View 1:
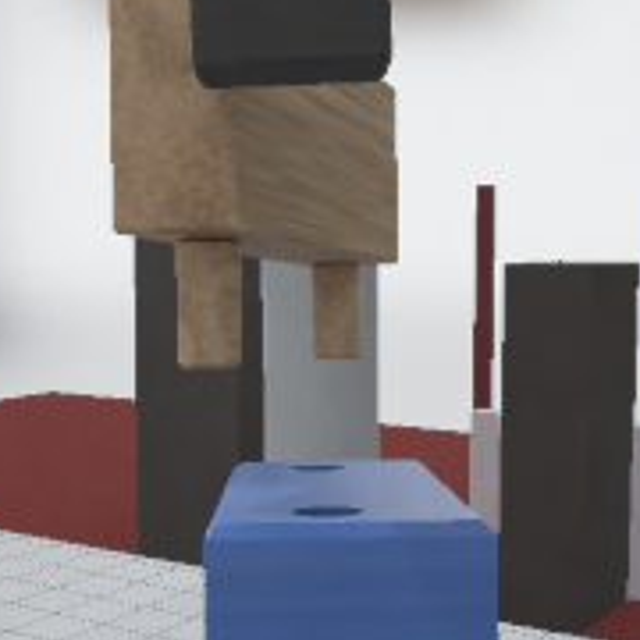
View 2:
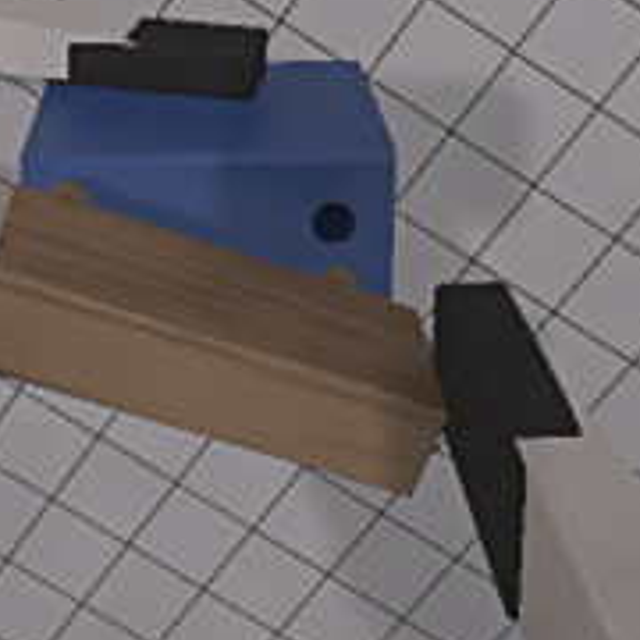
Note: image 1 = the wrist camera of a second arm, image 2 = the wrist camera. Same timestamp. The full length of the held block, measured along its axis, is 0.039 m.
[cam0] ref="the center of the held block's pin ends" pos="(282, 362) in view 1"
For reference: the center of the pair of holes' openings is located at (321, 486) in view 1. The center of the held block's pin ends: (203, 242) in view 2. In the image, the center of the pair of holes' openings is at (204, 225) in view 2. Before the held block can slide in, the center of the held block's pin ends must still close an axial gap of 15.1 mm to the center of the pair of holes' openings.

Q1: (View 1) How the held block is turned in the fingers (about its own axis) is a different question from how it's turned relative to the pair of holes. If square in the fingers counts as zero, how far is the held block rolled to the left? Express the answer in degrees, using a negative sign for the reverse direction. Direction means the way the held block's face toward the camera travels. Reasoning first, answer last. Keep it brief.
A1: Across its leading end, its midline runs from (257, 362) to (307, 362)
Square in the fingers, that would run from (255, 363) to (308, 362)
So it's rolled about 20° to the left
Answer: 20
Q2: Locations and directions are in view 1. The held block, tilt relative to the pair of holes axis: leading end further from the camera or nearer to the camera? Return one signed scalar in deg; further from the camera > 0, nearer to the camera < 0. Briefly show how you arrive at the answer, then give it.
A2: If it were straight, the held block would be seen about 89° from end-on
It's seen about 89° from end-on
Its back end leans 89 - 89 = 0°
Answer: 0
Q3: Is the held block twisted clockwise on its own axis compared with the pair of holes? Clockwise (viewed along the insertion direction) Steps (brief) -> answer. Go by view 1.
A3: Across its leading end, its midline runs from (257, 362) to (307, 362)
Matched to the pair of holes, that would run from (255, 363) to (308, 362)
So it's rolled about 20° clockwise
Answer: Yes
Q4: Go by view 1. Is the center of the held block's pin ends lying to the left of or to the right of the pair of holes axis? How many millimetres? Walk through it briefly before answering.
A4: Leading end at (282, 362), pair of holes at (321, 486)
Gap along the axis ≈ 15.1 mm
Pushed straight in, it lands at (283, 487)
Its miss has a component of 37.8 px to the left
Scale that way ≈ 8.24 px/mm
Offset = 37.8 / 8.24 = 4.6 mm
Answer: Left, 4.6 mm
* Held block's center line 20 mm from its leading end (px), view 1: (280, 197)
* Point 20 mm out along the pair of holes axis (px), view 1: (319, 322)
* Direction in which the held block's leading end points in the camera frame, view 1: [0.01, 1.00, 0.02]
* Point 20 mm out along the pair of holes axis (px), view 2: (205, 285)
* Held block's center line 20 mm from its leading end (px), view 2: (204, 309)
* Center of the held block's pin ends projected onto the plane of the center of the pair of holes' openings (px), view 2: (202, 199)
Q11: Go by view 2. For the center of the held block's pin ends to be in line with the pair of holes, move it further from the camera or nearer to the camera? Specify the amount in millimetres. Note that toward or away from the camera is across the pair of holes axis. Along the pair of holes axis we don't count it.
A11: Further, 4.6 mm
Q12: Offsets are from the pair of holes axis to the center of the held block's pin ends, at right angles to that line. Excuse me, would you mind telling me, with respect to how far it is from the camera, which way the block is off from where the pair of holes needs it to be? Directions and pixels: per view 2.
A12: Too near the camera
